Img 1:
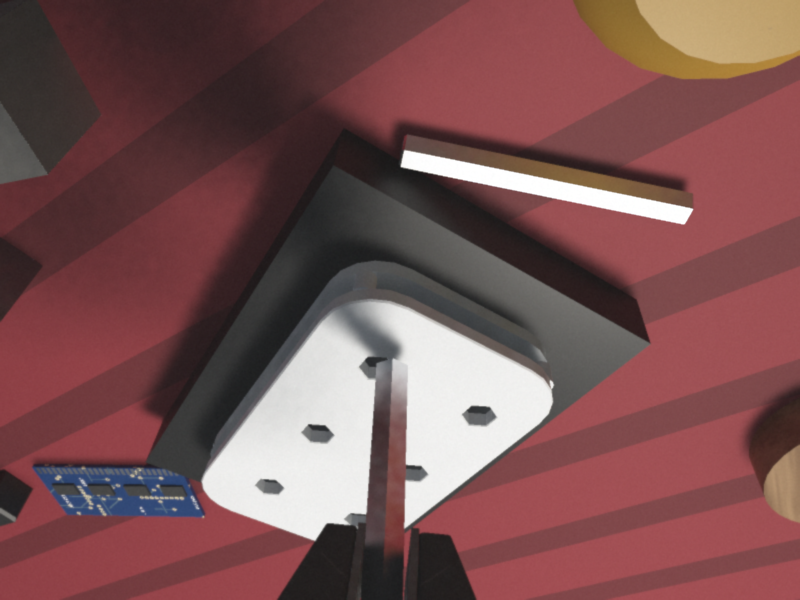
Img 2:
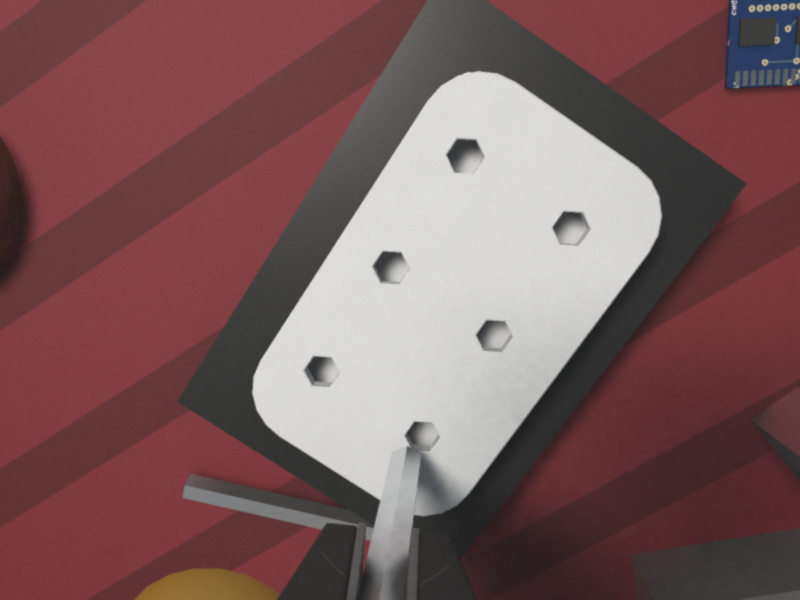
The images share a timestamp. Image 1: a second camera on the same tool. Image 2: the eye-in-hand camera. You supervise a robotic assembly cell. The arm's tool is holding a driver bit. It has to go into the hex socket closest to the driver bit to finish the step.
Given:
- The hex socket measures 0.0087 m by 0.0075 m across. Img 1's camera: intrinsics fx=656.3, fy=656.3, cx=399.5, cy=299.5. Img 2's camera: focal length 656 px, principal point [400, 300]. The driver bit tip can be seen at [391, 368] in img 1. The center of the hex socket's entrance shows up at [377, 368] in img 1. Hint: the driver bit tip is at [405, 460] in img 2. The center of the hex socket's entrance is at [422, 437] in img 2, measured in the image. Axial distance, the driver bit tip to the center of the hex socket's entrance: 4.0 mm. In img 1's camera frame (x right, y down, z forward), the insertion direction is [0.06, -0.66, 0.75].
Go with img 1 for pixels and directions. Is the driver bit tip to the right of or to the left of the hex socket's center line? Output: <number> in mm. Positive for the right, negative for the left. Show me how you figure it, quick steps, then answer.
Tip at [391, 368], hex socket at [377, 368]
Gap along the axis ≈ 4.0 mm
Pushed straight in, it lands at [393, 355]
Its miss has a component of 14.7 px to the right
Scale that way ≈ 4.34 px/mm
Offset = 14.7 / 4.34 = 3.4 mm
Answer: +3.4
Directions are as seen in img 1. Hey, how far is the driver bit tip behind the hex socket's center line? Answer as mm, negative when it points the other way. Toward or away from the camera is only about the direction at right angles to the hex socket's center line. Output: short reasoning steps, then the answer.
Img 1: tip at [391, 368], hex socket at [377, 368]
Img 2: tip at [405, 460], hex socket at [422, 437]
Let g be the gap along the axis, d the offset away from img 1's camera, and s the offset to the right in img 1
s ≈ 3.4 mm
In img 1 it looks -0.4 mm out along the axis: 0.74 g + 0.67 d - 0.01 s = -0.4
In img 2 it looks 5.7 mm out along the axis: 0.38 g - 0.92 d - 0.09 s = 5.7
Solving: g = 3.9 mm, d = -4.9 mm
Answer: -4.9
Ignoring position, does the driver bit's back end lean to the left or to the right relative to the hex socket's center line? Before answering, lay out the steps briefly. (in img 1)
Tip at [391, 368]
30 mm back along its center line: [386, 487]
If it were straight, that would be at [380, 485]
The difference has a component of 6.1 px to the right
At about 5.27 px/mm, that's 6.1 / 5.27 = 1.2 mm
Its back end leans asin(1.2 / 30) = 2° that way, so its tip points to the left
Answer: right
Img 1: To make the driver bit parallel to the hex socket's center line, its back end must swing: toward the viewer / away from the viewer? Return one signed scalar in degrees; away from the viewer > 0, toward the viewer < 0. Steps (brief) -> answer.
If it were straight, the driver bit would be seen about 47° from end-on
It's seen about 49° from end-on
Its back end leans 49 - 47 = 2° away from the viewer, so its tip points toward the viewer
Answer: -2
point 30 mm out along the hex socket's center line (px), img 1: [363, 480]
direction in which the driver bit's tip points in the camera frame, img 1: [0.03, -0.68, 0.74]
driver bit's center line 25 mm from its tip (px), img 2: [396, 510]
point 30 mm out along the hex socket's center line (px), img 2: [420, 495]
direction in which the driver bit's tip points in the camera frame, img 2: [0.08, -0.16, 0.98]
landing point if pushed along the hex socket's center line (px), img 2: [406, 453]
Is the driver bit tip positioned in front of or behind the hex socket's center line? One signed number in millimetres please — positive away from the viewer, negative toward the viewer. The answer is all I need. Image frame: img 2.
+4.6
